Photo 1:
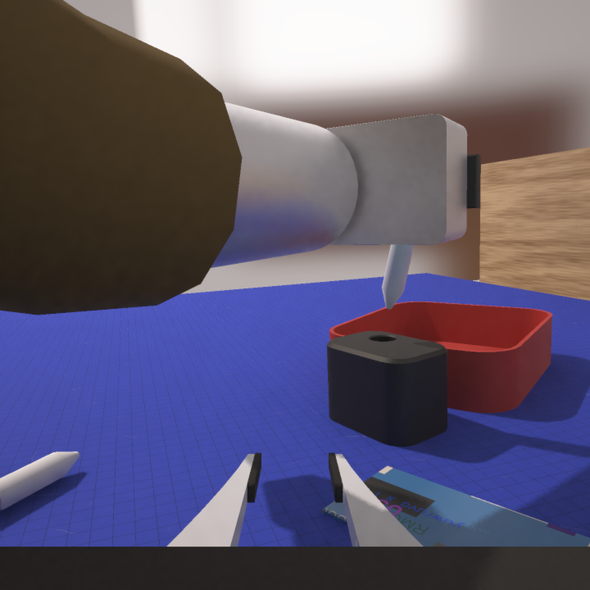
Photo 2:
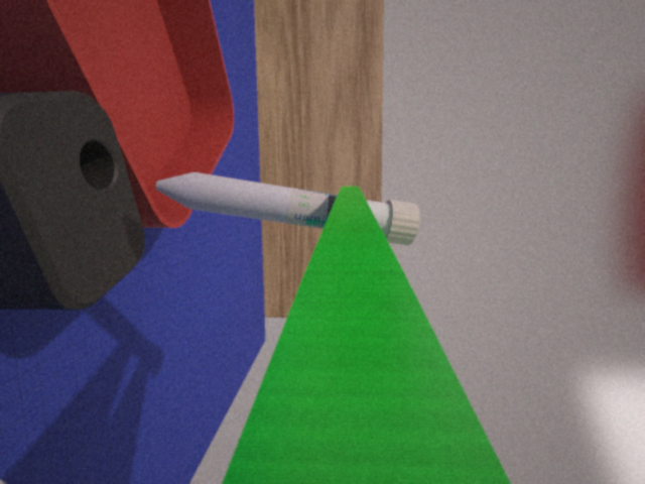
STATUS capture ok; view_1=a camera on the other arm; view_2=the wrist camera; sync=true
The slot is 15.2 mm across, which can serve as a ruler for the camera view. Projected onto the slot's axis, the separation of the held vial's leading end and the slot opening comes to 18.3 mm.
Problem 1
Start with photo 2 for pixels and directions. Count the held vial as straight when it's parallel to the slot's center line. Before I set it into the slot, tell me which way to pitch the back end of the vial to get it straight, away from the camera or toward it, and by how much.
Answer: Toward the camera by 9°
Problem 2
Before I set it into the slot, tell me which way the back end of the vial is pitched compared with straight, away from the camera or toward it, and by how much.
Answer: Away from the camera by 9°
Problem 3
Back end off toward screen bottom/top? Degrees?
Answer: Toward screen bottom, 10°
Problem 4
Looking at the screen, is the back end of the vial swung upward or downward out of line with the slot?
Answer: downward
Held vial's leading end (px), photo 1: (388, 308)
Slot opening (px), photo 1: (383, 338)
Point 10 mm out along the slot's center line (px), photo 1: (382, 320)
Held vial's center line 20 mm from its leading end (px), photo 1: (396, 273)
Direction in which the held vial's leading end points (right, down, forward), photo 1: [-0.16, 0.95, 0.26]
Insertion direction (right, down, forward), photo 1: [0.04, 0.99, 0.15]
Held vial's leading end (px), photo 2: (157, 185)
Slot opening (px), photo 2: (100, 165)
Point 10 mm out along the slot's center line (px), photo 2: (130, 165)
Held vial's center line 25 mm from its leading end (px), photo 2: (236, 197)
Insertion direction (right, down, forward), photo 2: [-1.00, 0.00, 0.05]
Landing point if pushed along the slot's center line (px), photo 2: (102, 186)
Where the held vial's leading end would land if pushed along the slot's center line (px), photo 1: (389, 340)
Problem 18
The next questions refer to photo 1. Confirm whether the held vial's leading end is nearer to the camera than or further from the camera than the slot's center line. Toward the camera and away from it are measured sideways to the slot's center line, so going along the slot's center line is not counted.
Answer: Nearer
